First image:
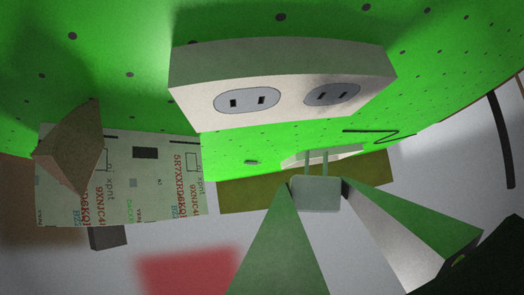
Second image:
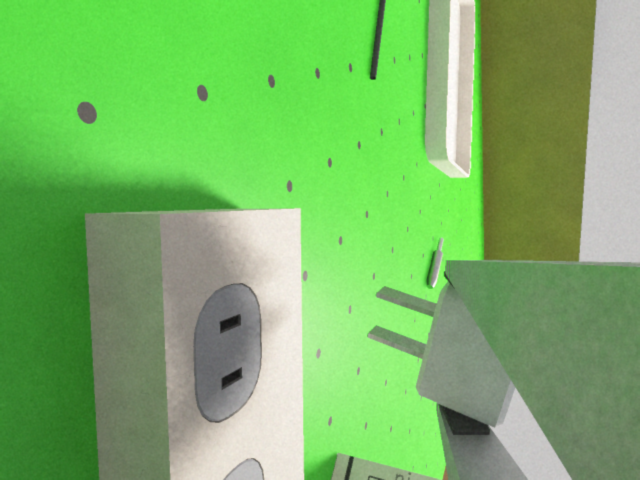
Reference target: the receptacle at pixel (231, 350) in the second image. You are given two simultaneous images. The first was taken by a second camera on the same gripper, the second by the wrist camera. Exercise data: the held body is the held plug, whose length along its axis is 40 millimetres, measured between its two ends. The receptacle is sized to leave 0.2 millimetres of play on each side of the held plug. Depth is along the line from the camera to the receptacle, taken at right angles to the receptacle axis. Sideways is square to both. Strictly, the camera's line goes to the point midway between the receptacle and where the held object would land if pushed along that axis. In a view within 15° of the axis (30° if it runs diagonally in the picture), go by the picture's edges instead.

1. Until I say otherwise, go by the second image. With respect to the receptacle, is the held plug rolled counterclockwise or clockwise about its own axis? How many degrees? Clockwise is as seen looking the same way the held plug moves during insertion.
7° counterclockwise

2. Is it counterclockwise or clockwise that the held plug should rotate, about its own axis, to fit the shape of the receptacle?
clockwise

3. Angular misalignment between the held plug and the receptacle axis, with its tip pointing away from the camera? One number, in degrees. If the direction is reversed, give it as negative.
-4

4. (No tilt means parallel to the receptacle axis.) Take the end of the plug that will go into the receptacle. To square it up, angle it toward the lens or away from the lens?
Away from the lens

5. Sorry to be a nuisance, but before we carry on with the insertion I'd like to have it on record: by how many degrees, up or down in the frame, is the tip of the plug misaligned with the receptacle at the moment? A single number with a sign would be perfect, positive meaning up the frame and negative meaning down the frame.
+13°

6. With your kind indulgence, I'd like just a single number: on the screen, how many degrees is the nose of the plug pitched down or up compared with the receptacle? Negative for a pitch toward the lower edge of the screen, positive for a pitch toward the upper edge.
+13°

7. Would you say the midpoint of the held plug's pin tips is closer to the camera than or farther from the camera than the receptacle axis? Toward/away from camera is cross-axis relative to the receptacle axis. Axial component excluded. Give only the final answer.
farther

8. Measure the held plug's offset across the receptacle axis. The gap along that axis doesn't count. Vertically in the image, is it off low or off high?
High

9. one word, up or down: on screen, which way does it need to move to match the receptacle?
down
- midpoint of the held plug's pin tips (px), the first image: (316, 151)
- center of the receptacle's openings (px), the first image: (332, 95)
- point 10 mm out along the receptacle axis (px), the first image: (338, 113)
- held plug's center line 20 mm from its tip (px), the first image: (315, 181)
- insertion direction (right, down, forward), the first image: [-0.15, -0.96, 0.23]
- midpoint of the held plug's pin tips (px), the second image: (374, 311)
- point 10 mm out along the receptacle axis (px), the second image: (268, 357)
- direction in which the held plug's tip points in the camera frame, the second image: [-0.87, -0.27, 0.41]
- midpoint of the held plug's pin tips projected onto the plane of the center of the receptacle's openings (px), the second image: (312, 304)
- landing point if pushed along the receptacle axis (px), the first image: (310, 122)
